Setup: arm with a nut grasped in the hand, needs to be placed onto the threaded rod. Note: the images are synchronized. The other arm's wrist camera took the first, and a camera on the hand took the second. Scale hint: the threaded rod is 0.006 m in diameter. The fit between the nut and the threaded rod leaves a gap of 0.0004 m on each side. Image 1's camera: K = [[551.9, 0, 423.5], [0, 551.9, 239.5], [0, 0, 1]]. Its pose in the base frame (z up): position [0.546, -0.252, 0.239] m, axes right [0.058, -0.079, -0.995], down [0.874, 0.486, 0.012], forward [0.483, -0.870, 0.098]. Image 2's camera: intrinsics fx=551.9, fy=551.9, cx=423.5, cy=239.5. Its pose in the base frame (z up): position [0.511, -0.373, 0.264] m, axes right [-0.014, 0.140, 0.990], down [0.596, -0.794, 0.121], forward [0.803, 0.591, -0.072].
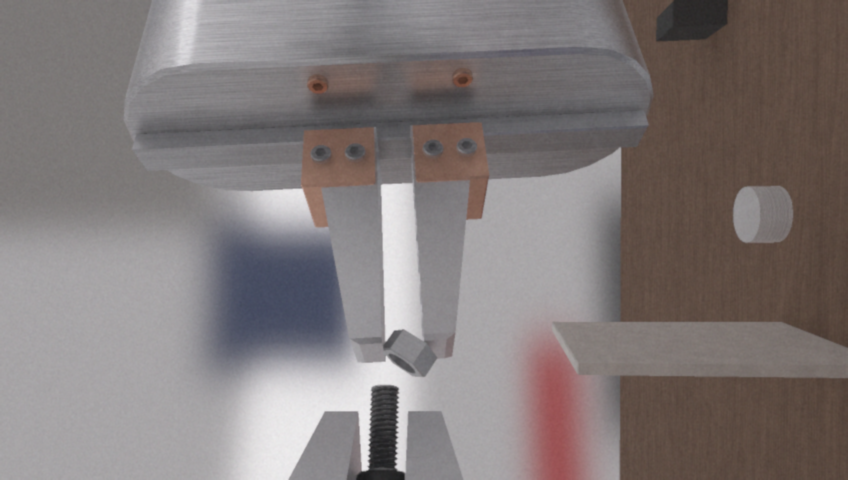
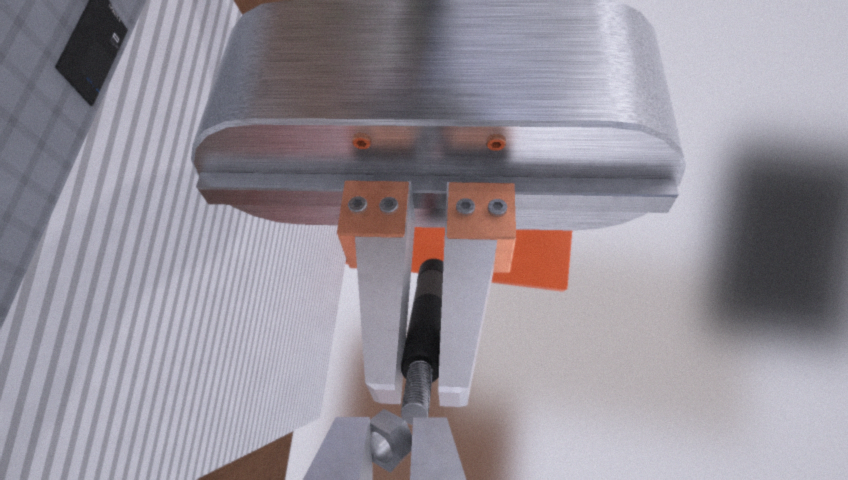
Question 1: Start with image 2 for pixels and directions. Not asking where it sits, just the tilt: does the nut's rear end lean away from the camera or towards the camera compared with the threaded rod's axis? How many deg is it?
Away, 5.6°
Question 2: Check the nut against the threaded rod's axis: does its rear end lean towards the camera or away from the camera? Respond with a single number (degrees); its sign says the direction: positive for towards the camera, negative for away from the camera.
-5.6
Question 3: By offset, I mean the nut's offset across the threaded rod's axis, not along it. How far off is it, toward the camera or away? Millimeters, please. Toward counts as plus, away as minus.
-1 mm
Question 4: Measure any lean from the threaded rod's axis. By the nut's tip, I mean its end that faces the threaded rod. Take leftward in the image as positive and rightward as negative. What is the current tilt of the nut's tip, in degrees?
-32.6°
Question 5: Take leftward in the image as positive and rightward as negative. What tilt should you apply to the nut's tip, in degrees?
32.6°
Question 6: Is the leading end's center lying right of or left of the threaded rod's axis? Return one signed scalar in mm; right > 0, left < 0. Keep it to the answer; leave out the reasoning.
-3
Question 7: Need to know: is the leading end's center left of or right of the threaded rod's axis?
Left
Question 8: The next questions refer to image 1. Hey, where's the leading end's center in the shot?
(401, 363)
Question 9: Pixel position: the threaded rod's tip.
(385, 387)
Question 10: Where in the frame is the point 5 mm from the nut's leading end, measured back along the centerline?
(415, 344)
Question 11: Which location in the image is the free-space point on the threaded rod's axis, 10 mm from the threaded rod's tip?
(386, 340)
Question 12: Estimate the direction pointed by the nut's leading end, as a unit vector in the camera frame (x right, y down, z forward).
[-0.55, 0.73, -0.42]
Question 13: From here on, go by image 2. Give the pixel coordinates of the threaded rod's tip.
(414, 414)
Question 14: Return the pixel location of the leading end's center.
(395, 432)
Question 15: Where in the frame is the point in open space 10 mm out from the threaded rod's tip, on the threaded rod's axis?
(409, 449)
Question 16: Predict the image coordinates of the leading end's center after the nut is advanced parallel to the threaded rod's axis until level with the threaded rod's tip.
(398, 415)
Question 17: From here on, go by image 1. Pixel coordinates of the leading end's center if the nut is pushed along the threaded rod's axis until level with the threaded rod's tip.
(401, 388)
